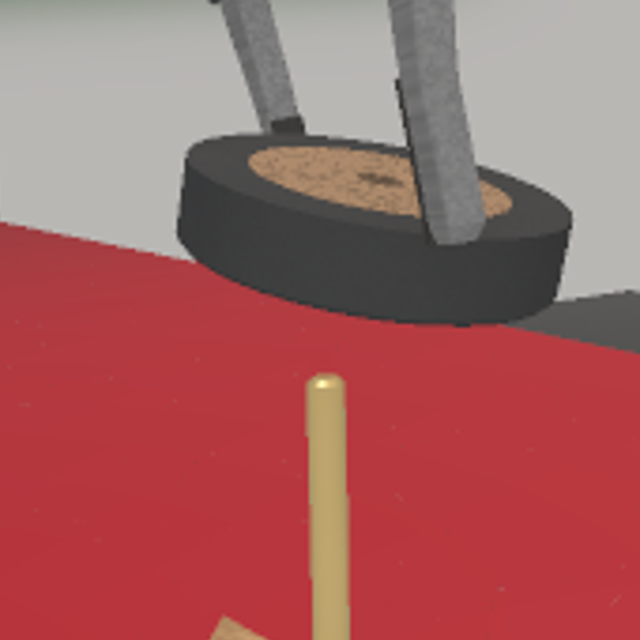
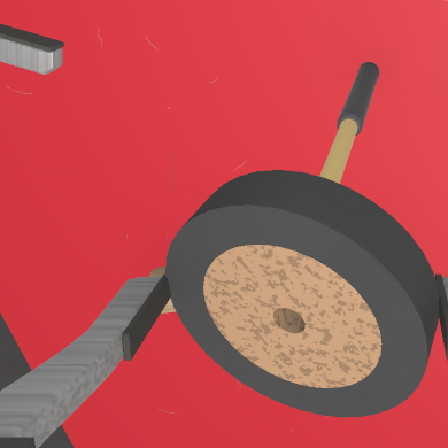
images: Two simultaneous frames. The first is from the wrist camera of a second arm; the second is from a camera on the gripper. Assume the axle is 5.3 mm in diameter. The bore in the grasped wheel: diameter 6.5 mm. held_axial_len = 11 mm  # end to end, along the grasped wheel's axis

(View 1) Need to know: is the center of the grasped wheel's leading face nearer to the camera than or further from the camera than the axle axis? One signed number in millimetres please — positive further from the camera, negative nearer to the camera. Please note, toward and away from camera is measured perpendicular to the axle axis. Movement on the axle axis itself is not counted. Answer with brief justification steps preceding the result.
View 1: leading end at [367, 260], axle at [325, 377]
View 2: leading end at [313, 276], axle at [319, 207]
Let g be the gap along the axis, d the offset away from view 1's camera, and s the offset to the right in view 1
s ≈ 6.1 mm
In view 1 it looks 15.7 mm out along the axis: 0.98 g + 0.21 d = 15.7
In view 2 it looks 3.6 mm across the axis (right is positive): 1.0 d + 0.01 s = 3.6
Solving: g = 15.3 mm, d = 3.5 mm
Final answer: 3.5
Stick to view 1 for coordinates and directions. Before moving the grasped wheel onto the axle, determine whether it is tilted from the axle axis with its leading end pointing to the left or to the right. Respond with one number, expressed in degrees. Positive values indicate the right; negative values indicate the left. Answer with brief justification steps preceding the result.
Leading end at [367, 260]
10 mm back along its center line: [379, 189]
If it were straight, that would be at [364, 186]
The difference has a component of 13.9 px to the right
At about 7.41 px/mm, that's 13.9 / 7.41 = 1.9 mm
Its rear end leans asin(1.9 / 10) = 11° that way, so its leading end points to the left
Final answer: -11
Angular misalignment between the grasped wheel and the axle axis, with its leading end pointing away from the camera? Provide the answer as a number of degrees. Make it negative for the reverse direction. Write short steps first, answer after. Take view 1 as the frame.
If it were straight, the grasped wheel would be seen about 83° from end-on
It's seen about 74° from end-on
Its rear end leans 83 - 74 = 9° nearer to the camera, so its leading end points further from the camera
Final answer: 9
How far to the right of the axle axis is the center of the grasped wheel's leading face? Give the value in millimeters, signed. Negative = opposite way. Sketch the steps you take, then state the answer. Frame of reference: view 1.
Leading end at [367, 260], axle at [325, 377]
Gap along the axis ≈ 15.3 mm
Pushed straight on, it lands at [369, 370]
Its miss has a component of 44.8 px to the right
Scale that way ≈ 7.31 px/mm
Offset = 44.8 / 7.31 = 6.1 mm
Final answer: 6.1
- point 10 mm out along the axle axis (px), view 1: [323, 304]
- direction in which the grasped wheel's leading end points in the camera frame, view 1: [-0.13, 0.95, 0.30]
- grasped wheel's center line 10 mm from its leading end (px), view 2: [292, 315]
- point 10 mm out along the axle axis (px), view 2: [310, 232]
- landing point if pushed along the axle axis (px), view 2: [326, 234]
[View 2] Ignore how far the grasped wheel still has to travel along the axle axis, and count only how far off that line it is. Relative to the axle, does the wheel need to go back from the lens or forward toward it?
Forward toward the lens, 6.2 mm.
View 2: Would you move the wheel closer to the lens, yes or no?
Yes
